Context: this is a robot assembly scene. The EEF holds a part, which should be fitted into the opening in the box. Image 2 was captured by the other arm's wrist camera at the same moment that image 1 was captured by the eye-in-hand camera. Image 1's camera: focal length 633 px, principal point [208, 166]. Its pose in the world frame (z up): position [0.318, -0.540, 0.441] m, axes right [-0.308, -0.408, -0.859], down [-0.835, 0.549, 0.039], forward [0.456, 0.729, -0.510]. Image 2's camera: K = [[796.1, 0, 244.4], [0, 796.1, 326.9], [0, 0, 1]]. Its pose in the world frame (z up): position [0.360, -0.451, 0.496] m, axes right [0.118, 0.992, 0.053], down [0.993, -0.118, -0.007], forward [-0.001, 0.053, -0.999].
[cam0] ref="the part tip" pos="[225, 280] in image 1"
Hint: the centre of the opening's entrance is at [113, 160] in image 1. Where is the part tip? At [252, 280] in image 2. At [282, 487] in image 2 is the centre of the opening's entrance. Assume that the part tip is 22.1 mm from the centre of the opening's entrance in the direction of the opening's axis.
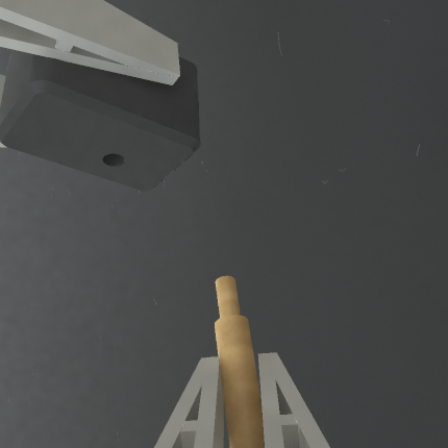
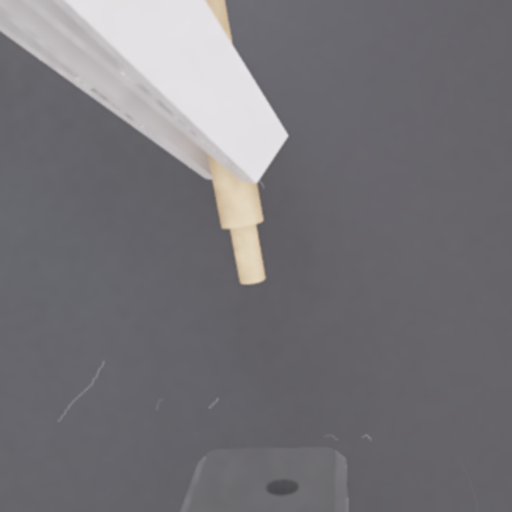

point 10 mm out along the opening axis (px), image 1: [111, 204]
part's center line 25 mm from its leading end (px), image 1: [244, 415]
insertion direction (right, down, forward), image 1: [-0.04, -0.83, 0.56]
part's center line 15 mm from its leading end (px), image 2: [234, 179]
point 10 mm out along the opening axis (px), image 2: [277, 415]
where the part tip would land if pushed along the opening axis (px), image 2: [262, 418]
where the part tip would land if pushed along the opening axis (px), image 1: [219, 182]
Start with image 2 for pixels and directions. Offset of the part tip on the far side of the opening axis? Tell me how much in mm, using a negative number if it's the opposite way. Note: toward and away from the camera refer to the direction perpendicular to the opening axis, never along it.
22.6
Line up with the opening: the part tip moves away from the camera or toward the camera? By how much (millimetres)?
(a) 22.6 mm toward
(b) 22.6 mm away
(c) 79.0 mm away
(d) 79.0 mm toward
a
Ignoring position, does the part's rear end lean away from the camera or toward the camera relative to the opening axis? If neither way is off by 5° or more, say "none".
none
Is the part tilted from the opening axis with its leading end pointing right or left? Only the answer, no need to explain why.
right
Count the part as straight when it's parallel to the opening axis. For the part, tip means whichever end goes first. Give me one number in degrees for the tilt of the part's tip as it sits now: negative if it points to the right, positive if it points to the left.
-6.2°
